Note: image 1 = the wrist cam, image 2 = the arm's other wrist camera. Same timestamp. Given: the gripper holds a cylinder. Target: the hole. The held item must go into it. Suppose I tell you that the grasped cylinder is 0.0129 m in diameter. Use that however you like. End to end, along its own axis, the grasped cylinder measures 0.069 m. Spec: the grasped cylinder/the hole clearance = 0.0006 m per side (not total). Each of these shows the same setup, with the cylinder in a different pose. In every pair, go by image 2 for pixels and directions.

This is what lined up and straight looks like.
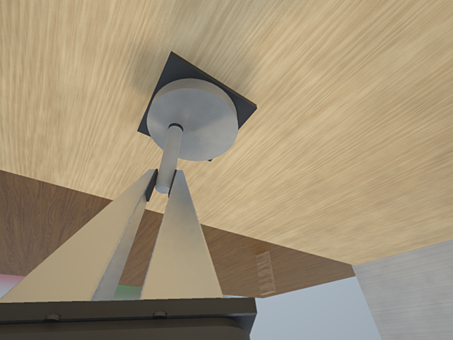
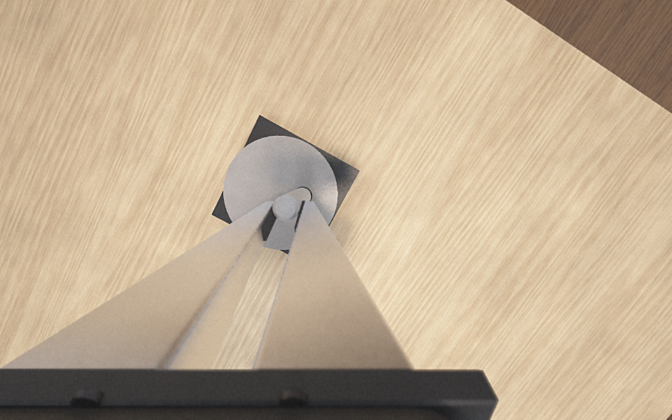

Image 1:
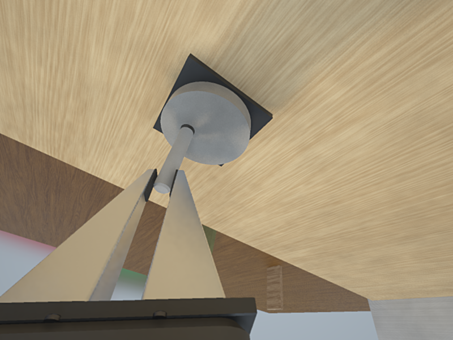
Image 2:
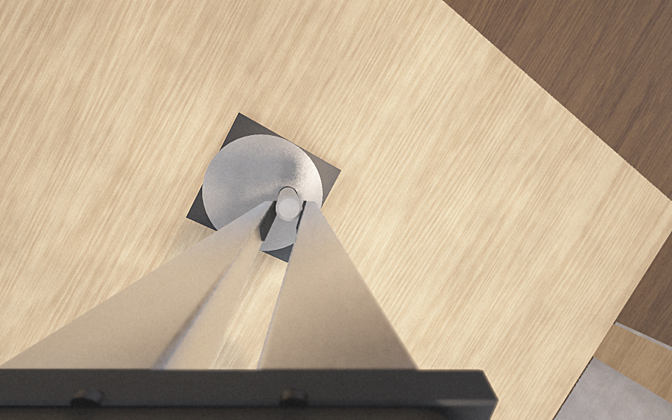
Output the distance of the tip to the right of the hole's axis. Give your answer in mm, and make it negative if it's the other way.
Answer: -0.1
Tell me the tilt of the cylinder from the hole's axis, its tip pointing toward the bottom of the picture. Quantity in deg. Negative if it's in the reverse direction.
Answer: 0.0
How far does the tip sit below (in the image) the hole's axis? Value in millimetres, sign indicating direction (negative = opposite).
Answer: 0.0
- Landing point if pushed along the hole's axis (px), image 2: [287, 195]
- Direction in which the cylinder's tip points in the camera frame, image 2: [-0.18, -0.15, 0.97]
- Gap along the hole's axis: 2.5 mm

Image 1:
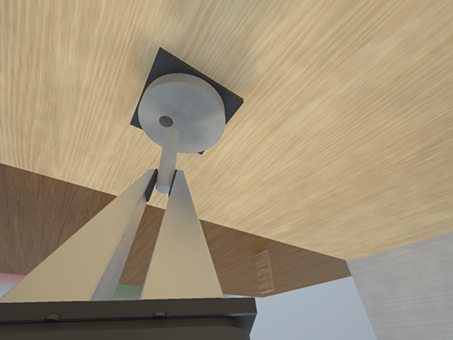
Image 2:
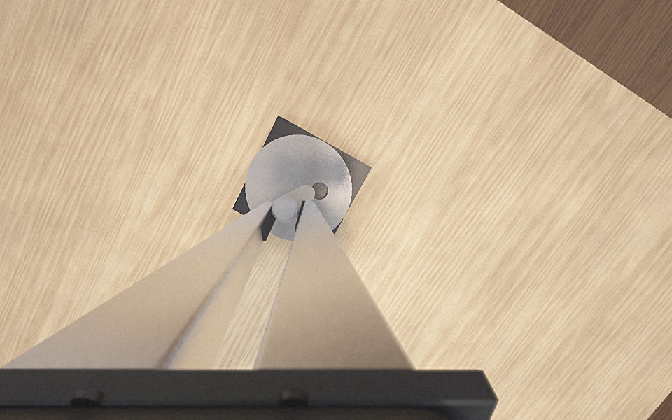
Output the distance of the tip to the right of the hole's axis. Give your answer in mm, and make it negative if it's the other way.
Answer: -8.6
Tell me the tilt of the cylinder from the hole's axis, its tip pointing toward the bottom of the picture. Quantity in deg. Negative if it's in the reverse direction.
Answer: -2.5
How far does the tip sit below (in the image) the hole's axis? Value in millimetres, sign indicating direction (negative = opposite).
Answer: 0.5
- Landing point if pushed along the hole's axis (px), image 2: [308, 191]
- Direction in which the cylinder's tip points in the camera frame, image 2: [0.05, -0.19, 0.98]
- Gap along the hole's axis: 16.5 mm

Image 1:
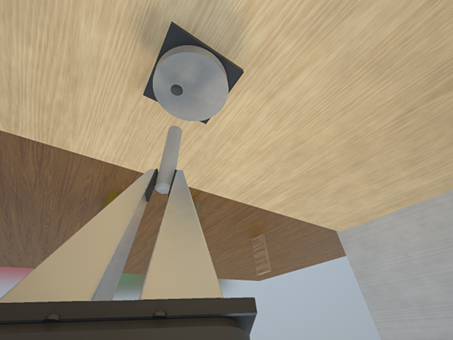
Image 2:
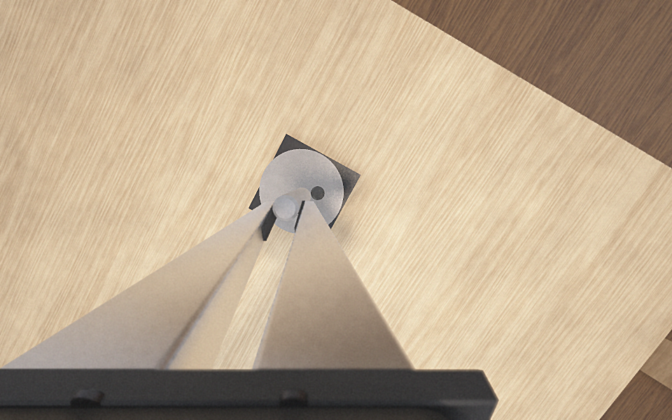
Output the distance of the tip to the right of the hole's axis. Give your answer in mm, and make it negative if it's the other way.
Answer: -4.0
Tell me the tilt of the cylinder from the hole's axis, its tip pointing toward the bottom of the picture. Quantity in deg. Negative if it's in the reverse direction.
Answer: -2.5
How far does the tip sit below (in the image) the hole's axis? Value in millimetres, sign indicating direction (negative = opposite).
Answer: -0.1
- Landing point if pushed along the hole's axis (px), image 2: [313, 193]
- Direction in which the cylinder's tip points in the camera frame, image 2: [0.00, -0.15, 0.99]
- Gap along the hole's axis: 68.8 mm
